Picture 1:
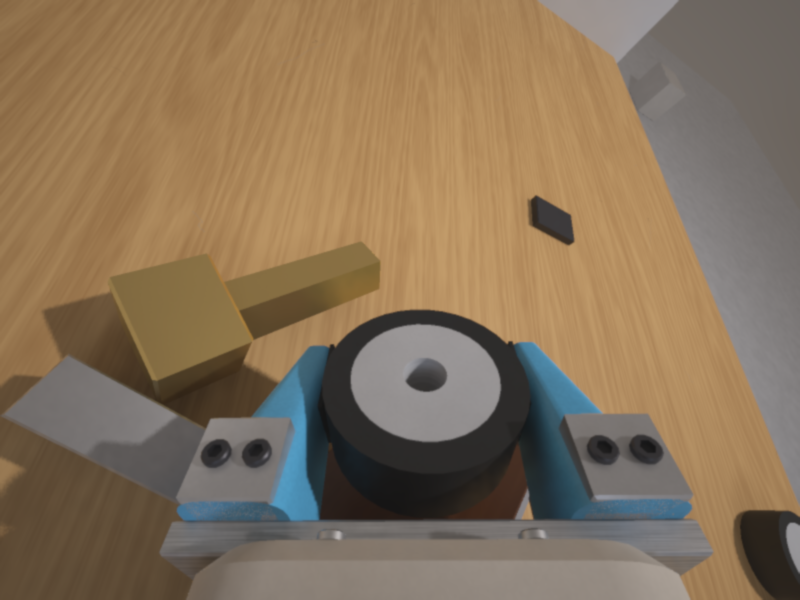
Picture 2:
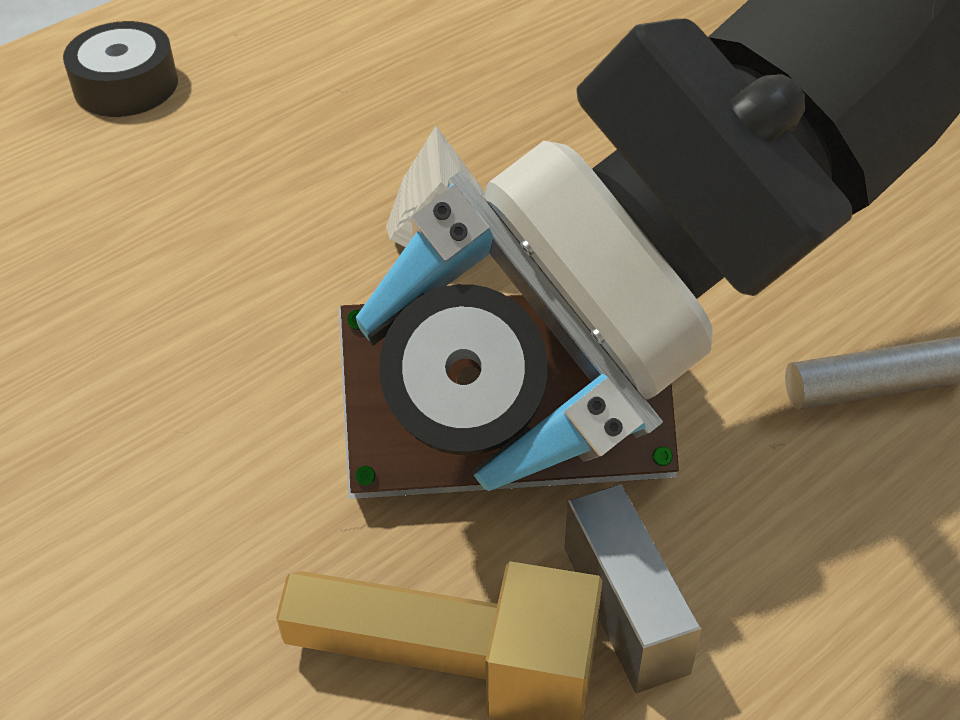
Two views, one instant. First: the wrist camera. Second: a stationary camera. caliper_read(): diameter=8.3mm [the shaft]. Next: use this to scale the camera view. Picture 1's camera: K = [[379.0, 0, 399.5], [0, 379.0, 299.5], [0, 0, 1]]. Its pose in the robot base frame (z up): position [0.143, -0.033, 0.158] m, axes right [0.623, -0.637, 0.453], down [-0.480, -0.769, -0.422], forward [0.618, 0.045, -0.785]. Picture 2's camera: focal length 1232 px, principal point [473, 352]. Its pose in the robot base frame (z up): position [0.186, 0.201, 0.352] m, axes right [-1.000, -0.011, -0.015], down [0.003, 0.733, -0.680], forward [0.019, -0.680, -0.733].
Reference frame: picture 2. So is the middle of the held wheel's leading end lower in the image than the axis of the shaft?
no
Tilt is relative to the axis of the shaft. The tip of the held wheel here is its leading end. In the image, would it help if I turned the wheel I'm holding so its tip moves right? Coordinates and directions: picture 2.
No
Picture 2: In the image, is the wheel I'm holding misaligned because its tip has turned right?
Yes
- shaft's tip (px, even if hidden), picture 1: [416, 436]
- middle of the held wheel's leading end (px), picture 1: [421, 423]
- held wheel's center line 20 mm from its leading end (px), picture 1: [424, 377]
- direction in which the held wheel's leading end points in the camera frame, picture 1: [-0.01, 0.79, 0.62]
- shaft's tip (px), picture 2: [469, 379]
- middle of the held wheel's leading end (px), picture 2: [465, 375]
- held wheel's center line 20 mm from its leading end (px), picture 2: [463, 367]
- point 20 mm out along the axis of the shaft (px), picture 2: [471, 372]
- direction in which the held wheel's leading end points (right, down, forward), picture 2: [0.02, 0.14, 0.99]
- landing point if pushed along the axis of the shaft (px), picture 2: [465, 377]
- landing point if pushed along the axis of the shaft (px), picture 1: [421, 433]
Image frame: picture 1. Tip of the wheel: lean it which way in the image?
Right
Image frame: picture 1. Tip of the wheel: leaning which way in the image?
Left
